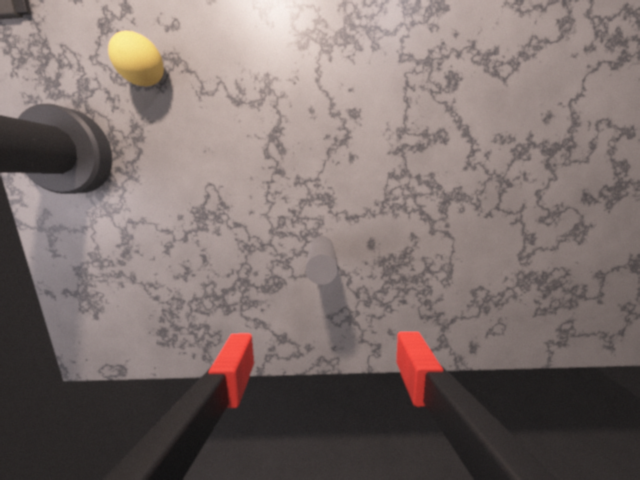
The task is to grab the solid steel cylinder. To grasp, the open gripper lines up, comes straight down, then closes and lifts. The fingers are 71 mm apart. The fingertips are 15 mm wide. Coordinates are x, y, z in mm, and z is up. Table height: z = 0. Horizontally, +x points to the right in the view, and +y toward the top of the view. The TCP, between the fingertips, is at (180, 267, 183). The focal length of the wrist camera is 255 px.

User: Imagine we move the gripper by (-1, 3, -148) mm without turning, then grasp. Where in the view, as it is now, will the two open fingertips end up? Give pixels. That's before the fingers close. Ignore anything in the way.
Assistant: (288, 258) and (355, 257)

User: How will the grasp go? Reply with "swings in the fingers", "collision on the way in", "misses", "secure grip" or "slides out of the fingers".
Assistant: secure grip

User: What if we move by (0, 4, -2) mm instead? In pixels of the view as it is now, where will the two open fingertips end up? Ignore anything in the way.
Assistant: (254, 340) and (396, 339)

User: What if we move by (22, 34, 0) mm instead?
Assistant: (296, 285) and (449, 283)

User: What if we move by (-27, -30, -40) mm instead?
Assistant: (231, 350) and (336, 349)

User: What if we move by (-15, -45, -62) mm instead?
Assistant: (258, 349) and (350, 348)
